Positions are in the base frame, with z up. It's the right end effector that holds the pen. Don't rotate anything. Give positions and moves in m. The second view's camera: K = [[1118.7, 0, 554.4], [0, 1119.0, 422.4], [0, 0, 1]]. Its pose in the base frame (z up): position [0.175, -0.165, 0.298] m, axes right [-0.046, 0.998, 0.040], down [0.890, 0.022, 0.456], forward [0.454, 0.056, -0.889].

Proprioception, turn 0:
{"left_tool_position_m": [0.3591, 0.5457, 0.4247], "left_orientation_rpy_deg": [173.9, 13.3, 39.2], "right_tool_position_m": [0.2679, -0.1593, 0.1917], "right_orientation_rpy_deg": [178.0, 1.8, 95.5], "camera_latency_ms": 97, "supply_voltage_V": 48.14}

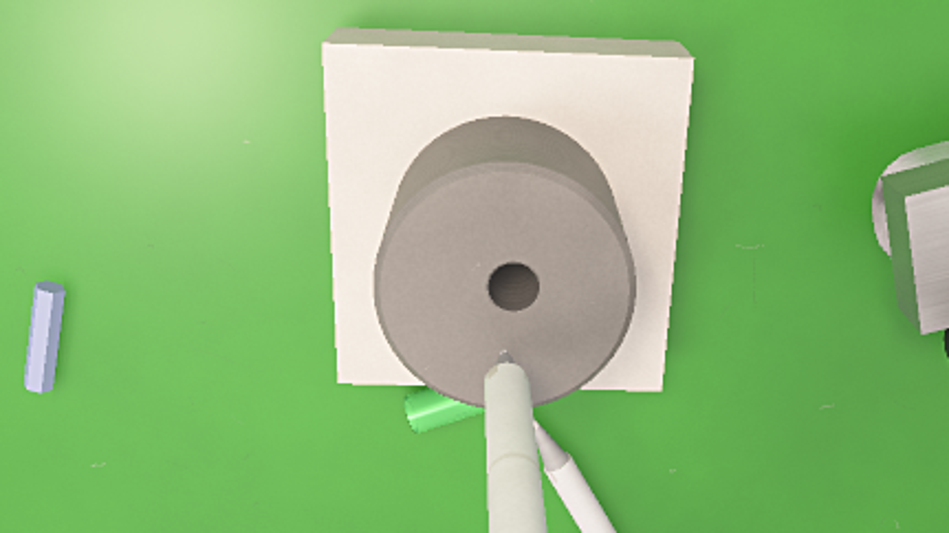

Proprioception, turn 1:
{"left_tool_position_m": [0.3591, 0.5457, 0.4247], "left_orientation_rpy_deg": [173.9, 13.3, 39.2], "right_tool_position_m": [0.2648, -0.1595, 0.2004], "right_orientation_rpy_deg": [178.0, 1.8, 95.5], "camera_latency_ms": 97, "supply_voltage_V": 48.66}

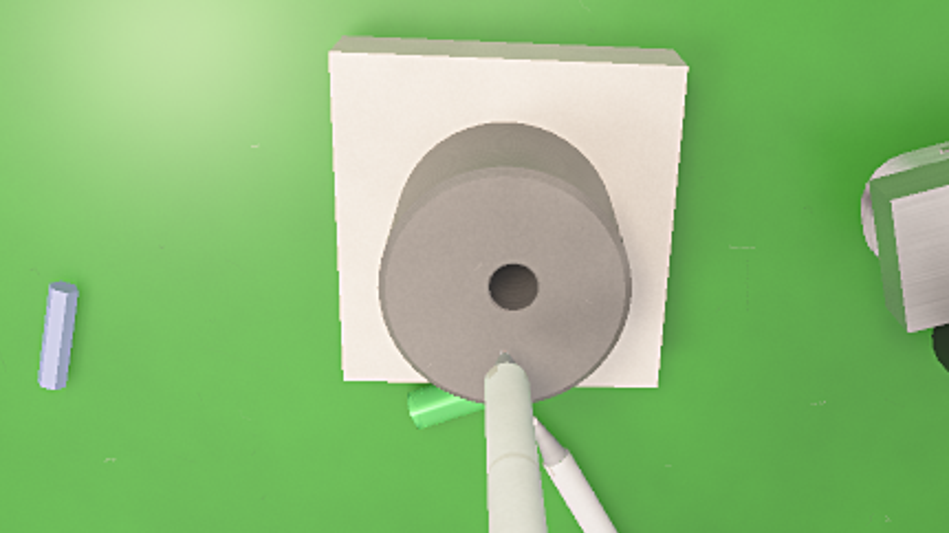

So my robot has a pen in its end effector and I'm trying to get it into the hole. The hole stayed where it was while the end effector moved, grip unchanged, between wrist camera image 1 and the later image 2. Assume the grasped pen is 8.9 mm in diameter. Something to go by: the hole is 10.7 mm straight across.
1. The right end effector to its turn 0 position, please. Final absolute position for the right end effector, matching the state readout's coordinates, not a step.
[0.2679, -0.1593, 0.1917]
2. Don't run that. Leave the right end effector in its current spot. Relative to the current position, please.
[0.0000, 0.0000, 0.0000]
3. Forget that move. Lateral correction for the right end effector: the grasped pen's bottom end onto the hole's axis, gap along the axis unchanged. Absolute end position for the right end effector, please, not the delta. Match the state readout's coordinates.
[0.2538, -0.1577, 0.2004]
